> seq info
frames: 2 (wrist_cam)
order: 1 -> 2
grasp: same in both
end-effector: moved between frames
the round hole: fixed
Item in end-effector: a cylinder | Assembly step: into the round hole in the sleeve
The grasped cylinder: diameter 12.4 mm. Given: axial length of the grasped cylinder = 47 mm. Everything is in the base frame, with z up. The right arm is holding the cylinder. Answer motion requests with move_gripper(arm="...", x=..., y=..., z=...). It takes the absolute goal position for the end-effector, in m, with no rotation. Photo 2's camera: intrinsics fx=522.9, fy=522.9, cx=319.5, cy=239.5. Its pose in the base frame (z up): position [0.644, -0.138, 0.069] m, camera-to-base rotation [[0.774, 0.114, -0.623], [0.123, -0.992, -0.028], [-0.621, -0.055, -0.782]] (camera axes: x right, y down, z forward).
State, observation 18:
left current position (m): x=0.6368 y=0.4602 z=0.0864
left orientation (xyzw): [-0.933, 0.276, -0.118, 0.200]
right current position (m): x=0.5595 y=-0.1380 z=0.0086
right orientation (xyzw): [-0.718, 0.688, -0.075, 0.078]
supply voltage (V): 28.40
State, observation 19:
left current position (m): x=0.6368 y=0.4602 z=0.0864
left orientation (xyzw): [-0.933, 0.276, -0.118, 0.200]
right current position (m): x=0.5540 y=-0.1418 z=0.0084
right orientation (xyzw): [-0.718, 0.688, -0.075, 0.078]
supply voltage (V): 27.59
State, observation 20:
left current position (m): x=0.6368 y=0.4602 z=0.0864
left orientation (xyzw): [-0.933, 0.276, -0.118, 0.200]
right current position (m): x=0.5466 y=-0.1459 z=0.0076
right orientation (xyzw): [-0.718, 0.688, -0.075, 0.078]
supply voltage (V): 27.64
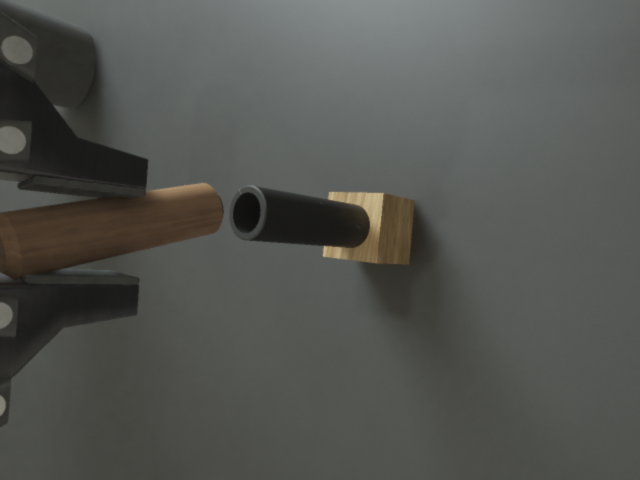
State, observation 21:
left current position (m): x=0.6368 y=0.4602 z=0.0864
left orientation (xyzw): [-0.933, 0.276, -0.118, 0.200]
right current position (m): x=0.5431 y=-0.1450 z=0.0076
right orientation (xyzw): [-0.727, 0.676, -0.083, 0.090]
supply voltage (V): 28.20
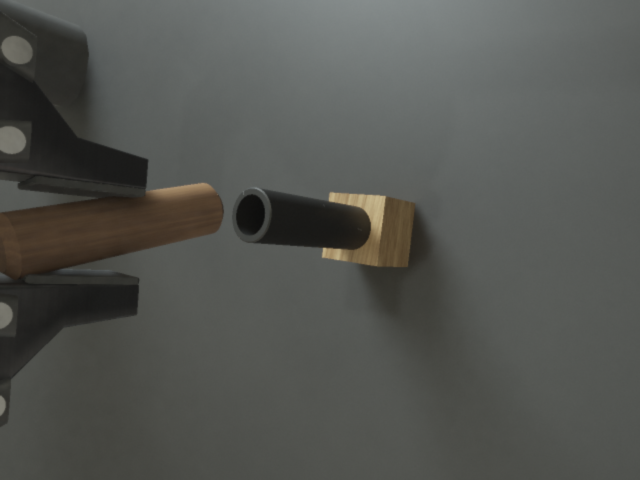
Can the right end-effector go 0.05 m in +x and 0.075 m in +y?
move_gripper(arm="right", x=0.5931, y=-0.0700, z=0.0076)
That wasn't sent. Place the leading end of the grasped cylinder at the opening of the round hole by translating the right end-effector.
move_gripper(arm="right", x=0.5277, y=-0.1455, z=-0.0199)
